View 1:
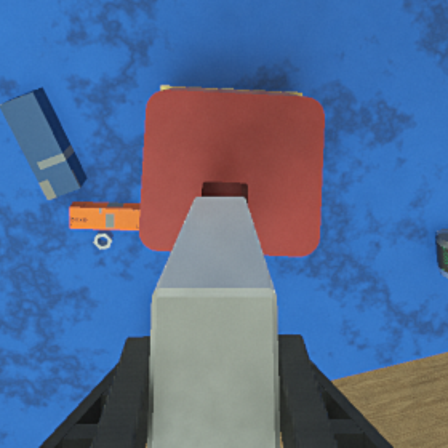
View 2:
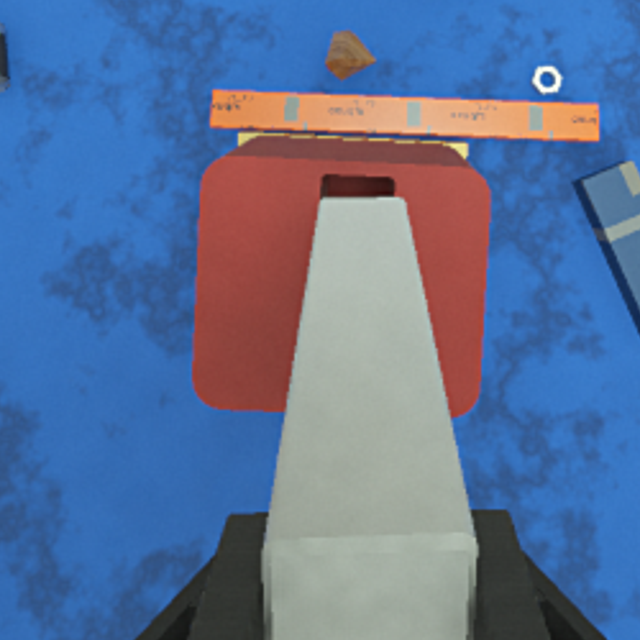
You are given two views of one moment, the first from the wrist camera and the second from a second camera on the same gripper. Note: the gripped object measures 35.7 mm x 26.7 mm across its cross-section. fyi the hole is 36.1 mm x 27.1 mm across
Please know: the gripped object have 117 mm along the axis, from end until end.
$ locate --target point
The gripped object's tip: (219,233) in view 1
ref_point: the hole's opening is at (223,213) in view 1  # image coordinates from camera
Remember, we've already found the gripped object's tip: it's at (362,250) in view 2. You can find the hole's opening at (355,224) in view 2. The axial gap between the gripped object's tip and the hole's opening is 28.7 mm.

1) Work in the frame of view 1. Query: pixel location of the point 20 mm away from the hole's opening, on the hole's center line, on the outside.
(224,227)

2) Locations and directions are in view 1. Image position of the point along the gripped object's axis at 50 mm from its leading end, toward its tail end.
(218,268)

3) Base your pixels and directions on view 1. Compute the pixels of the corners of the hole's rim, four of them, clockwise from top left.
(202,181), (248,183), (245,245), (199,243)

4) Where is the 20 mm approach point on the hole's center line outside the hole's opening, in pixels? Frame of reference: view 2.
(354,241)

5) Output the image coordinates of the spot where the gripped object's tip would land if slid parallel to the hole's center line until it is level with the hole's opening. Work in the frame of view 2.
(363,225)

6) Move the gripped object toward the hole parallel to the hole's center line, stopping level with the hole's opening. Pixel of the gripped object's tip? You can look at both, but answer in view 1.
(219,213)

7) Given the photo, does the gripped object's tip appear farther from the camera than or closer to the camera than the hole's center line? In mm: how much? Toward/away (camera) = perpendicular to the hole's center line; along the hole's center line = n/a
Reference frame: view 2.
Farther, 0.1 mm

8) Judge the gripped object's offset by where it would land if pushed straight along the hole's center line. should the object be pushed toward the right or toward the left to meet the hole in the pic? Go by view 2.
toward the left

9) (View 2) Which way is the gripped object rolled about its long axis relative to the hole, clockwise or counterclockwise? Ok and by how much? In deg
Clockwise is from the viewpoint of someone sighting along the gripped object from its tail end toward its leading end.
Counterclockwise, 3°

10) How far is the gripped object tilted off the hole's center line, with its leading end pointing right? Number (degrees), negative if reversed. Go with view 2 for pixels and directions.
-2

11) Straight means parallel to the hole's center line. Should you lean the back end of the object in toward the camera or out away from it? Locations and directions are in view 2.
toward

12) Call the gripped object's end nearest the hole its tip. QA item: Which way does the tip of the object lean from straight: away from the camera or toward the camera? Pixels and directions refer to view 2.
The tip leans 8° toward the camera.

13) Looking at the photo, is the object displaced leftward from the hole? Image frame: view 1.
Yes

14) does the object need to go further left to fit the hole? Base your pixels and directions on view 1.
no
